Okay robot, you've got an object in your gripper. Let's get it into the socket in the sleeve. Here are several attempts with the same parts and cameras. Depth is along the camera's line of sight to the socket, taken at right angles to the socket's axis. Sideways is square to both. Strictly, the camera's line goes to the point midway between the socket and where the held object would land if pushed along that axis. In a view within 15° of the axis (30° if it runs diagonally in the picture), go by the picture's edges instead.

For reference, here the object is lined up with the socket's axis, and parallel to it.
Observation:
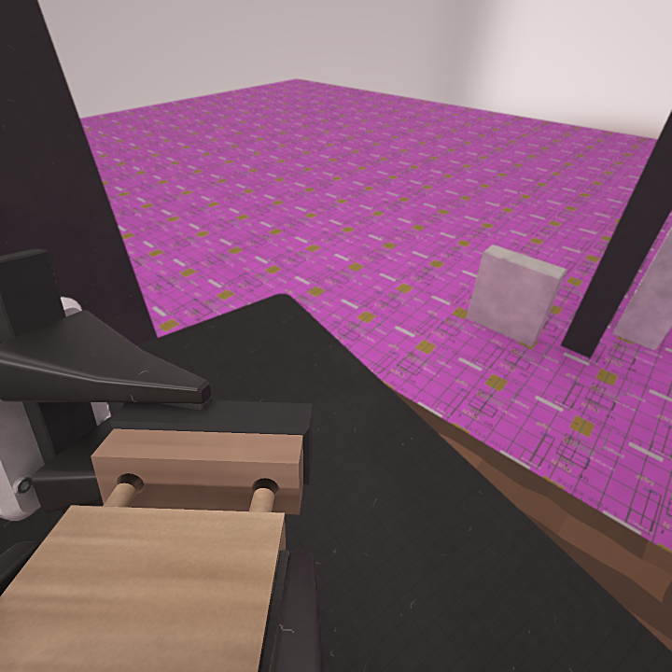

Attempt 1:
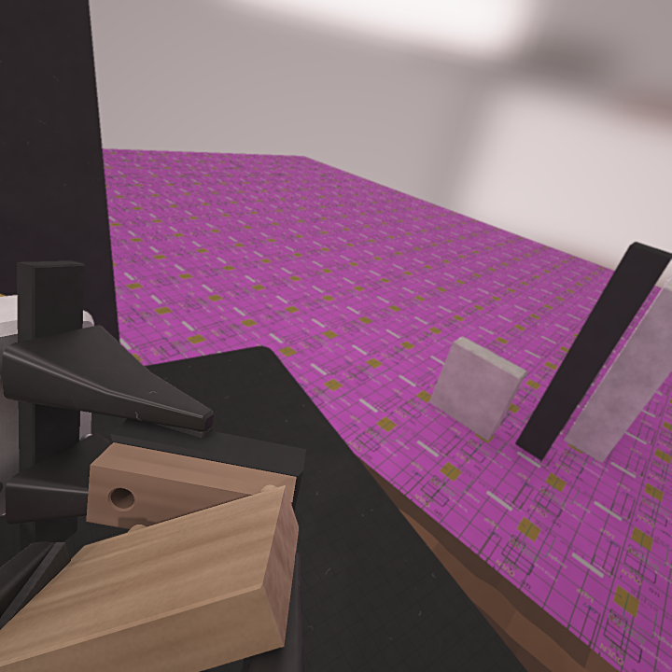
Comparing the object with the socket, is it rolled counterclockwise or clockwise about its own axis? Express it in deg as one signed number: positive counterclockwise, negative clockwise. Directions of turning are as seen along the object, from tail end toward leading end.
28.7
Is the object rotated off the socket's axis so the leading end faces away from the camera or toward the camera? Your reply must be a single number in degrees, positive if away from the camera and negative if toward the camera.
9.7
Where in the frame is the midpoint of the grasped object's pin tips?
(205, 513)
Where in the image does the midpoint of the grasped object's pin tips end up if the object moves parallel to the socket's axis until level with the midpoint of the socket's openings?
(207, 508)
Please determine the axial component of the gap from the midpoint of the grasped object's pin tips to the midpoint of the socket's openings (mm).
1.7 mm

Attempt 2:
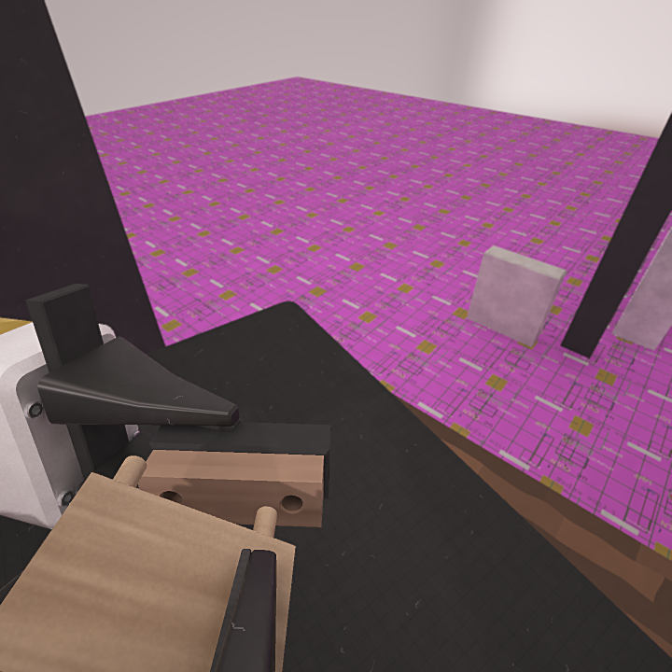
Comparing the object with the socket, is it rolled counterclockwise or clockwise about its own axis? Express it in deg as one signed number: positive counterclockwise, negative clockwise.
-28.3
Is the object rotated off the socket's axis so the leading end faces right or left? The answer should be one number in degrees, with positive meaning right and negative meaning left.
-2.1
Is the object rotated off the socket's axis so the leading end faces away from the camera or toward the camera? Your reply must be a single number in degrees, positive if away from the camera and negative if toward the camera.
-4.1
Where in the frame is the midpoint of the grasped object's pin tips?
(204, 487)
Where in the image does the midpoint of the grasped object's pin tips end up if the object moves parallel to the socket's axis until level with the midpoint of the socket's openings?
(215, 460)
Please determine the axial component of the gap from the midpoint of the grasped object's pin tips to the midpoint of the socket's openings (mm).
9.1 mm

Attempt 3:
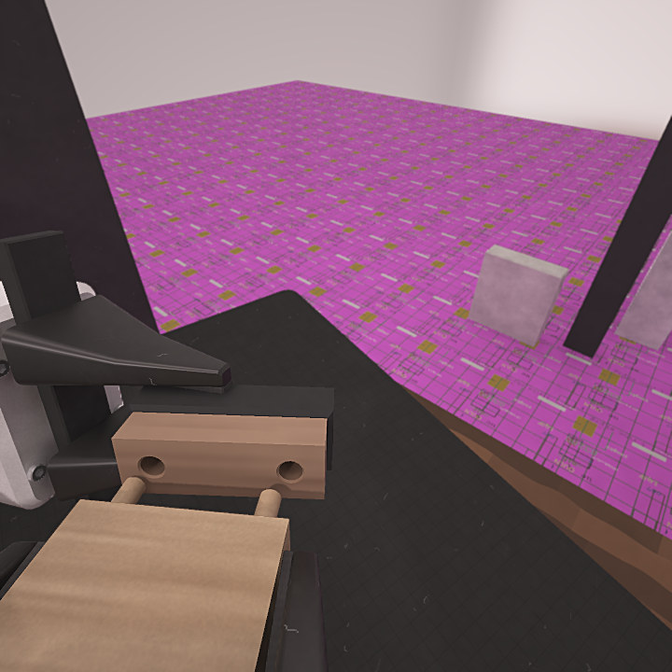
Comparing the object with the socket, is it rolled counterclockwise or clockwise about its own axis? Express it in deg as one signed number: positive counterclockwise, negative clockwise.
0.0
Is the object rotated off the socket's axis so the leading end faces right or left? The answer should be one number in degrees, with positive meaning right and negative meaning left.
2.2
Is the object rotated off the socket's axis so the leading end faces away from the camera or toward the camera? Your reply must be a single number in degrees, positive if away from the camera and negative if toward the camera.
-5.0
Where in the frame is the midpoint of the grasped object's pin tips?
(203, 488)
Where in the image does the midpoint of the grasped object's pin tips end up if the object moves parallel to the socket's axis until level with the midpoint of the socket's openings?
(205, 484)
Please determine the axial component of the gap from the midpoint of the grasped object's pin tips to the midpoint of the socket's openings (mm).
1.4 mm

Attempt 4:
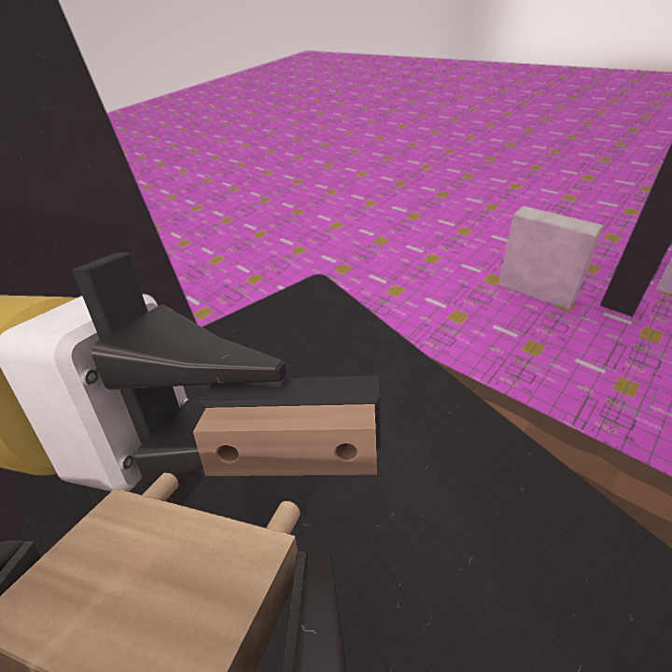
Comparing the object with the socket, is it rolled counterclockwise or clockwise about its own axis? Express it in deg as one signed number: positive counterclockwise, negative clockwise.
0.7
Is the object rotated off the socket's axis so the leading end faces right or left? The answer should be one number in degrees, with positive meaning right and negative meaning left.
15.9
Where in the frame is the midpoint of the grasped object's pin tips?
(228, 492)
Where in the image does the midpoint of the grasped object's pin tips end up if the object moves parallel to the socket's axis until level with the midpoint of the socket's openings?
(245, 443)
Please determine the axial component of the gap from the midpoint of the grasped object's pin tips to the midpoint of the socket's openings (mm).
16.5 mm
